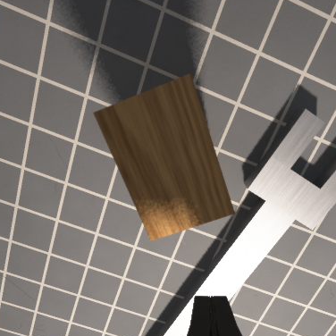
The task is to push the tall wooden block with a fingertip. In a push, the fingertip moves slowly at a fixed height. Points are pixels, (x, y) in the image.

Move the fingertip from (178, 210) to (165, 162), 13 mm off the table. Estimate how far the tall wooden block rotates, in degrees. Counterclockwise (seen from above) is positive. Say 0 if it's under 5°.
-17
